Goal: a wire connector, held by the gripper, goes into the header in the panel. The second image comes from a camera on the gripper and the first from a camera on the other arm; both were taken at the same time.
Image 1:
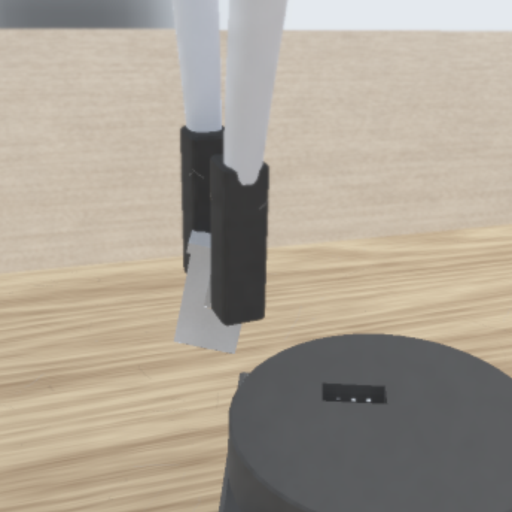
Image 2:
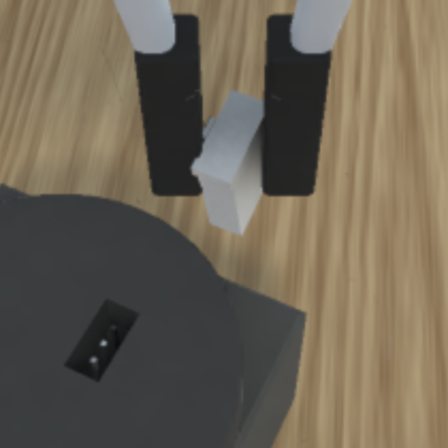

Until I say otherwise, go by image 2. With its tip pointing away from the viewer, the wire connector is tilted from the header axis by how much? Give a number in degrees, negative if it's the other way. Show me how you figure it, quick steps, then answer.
If it were straight, the wire connector would be seen about 34° from end-on
It's seen about 25° from end-on
Its upper end leans 34 - 25 = 9° toward the viewer, so its tip points away from the viewer
Final answer: 9
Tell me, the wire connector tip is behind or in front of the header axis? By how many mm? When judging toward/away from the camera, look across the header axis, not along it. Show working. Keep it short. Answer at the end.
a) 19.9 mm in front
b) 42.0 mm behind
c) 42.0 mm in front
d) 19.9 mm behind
Image 2: tip at (241, 198), header at (102, 339)
Image 1: tip at (205, 341), header at (354, 393)
Let g be the gap along the axis, d the offset away from image 2's camera, and s the offset to the right in image 2
s ≈ 23.7 mm
In image 2 it looks 15.4 mm out along the axis: 0.45 g + 0.88 d - 0.17 s = 15.4
In image 1 it looks 7.2 mm out along the axis: 0.82 g - 0.35 d + 0.45 s = 7.2
Solving: g = 4.3 mm, d = 19.9 mm
Final answer: d
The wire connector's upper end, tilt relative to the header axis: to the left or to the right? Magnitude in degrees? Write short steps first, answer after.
Tip at (241, 198)
20 mm back along its center line: (231, 140)
If it were straight, that would be at (242, 120)
The difference has a component of 13.6 px to the left
At about 7.01 px/mm, that's 13.6 / 7.01 = 1.9 mm
Its upper end leans asin(1.9 / 20) = 5° that way, so its tip points to the right
Final answer: Left, 5°
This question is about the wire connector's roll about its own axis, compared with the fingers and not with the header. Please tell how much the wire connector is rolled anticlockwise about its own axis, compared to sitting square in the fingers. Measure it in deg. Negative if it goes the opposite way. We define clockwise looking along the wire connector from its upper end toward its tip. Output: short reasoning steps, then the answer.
Across its tip, its midline runs from (226, 193) to (257, 205)
Square in the fingers, that would run from (224, 199) to (258, 198)
So it's rolled about 25° clockwise
Final answer: -25
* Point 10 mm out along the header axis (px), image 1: (358, 349)
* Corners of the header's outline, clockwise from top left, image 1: (321, 383), (385, 386), (387, 404), (321, 400)
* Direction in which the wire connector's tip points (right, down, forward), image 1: [-0.27, 0.83, 0.48]
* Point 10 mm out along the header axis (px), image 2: (94, 308)
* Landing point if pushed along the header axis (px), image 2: (241, 213)
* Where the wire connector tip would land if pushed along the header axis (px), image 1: (205, 360)
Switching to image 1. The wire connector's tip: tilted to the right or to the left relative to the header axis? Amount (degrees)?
Left, 11°
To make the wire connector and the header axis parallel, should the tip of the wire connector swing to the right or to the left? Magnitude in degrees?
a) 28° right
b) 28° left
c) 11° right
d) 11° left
c
